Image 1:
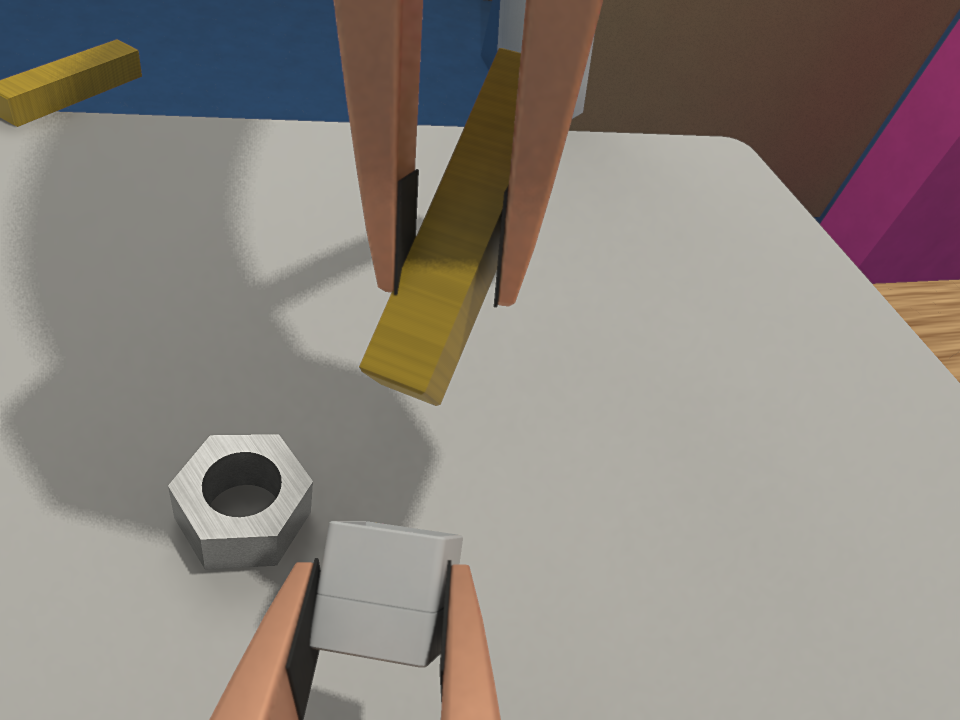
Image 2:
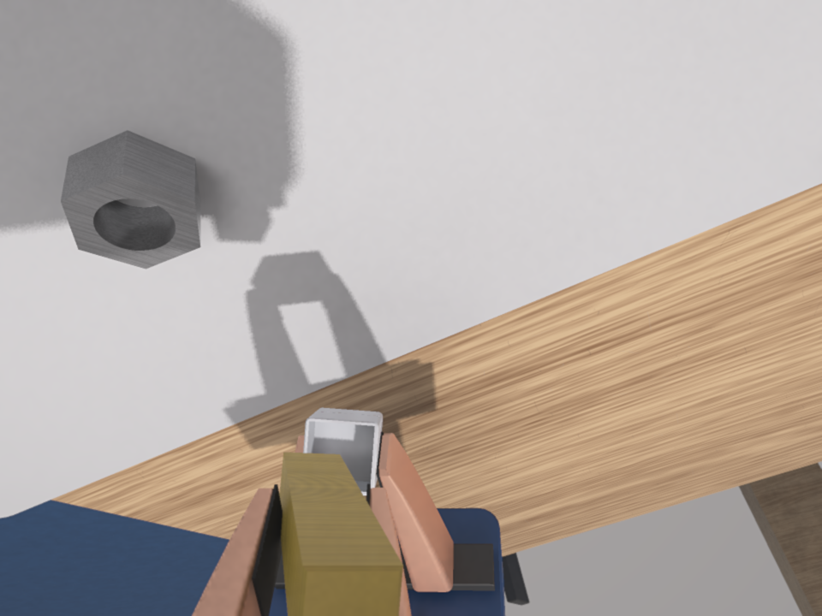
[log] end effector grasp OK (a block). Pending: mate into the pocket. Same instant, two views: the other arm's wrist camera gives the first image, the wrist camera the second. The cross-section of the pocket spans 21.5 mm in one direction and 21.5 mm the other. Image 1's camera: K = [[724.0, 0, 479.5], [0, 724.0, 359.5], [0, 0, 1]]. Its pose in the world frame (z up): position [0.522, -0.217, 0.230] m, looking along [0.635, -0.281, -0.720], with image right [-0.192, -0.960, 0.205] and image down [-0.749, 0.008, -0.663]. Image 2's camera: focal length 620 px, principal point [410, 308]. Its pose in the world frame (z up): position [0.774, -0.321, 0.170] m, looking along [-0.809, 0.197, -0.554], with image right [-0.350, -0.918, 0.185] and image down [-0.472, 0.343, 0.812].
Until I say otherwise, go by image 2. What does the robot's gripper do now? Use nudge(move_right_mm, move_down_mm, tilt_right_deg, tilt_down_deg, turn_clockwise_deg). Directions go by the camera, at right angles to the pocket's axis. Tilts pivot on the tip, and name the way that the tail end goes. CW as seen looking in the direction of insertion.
nudge(4.6, -0.5, -15, -1, -1)
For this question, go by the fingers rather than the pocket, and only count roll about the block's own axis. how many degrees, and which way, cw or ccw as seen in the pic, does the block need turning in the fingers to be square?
6° ccw
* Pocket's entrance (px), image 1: [400, 528]
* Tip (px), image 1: [399, 389]
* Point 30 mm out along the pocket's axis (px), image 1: [421, 389]
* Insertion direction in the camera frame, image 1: [-0.13, 0.97, -0.20]
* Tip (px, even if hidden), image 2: [309, 480]
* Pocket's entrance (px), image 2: [339, 456]
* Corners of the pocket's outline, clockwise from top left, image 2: [309, 421], [374, 425], [370, 492], [304, 487]
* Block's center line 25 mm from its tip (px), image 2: [317, 507]
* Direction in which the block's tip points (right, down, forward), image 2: [-0.24, 0.01, 0.97]
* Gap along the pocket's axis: 29 mm
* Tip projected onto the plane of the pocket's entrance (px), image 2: [325, 458]
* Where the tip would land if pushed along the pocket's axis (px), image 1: [378, 525]
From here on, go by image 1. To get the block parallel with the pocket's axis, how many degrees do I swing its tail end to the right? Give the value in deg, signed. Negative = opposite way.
-14
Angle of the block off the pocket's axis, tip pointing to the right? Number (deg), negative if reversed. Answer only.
-14
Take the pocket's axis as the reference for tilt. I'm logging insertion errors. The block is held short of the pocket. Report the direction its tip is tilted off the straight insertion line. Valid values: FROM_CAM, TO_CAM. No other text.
FROM_CAM
